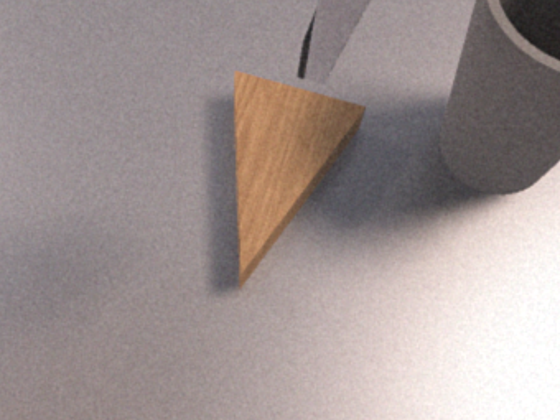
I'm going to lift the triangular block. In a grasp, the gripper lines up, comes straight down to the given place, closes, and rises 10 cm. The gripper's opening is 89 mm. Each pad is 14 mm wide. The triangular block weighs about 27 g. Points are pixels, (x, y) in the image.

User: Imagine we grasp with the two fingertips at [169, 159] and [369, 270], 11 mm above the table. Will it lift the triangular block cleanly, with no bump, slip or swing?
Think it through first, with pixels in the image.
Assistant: Way in: clear.
The fingers overlap it by 10 mm from their tips.
Width at the pads: 25 mm
Once gripped, the pads press on it about 20° from head-on.
Weight: about 27 g
Center of mass: [279, 157], 24 mm horizontally from the middle of where it's gripped
The pads can hold that.
Answer: Yes
